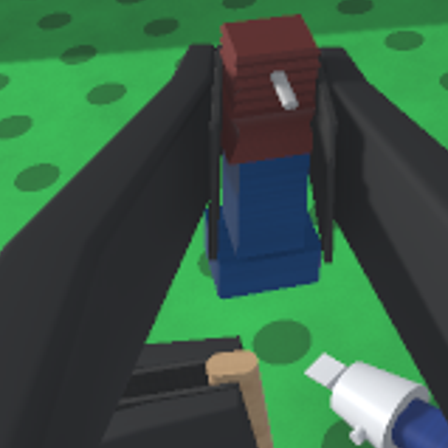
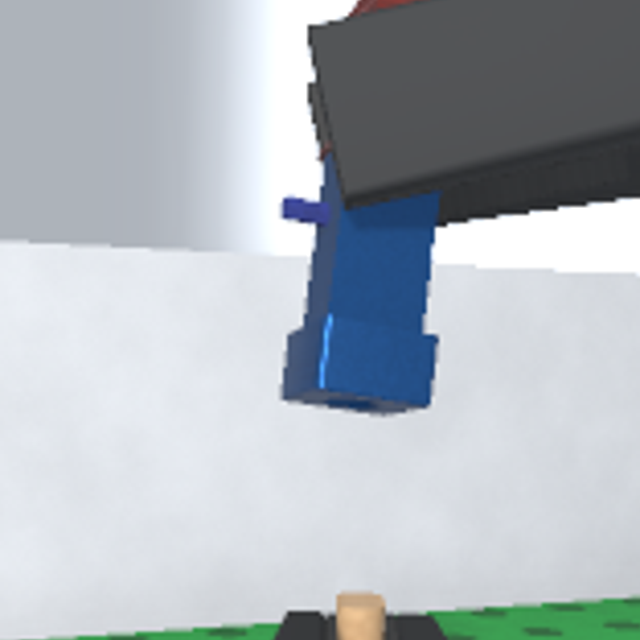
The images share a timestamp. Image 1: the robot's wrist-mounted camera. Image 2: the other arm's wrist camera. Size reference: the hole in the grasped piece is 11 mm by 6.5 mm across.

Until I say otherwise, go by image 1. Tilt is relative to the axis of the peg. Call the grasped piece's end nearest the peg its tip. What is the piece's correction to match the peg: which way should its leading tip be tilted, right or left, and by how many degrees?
Right, 8 degrees
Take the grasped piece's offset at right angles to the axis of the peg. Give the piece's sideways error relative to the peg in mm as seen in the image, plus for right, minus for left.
+8.9 mm
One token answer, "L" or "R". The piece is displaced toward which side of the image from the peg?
R
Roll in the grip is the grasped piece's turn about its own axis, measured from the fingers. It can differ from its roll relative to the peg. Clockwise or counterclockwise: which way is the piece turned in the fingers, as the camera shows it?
counterclockwise
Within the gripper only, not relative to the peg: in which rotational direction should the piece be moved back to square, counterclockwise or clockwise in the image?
Clockwise
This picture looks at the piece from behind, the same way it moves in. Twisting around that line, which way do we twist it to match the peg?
Clockwise.
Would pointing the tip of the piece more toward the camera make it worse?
No
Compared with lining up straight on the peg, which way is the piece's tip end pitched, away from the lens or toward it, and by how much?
Away from the lens, 7°
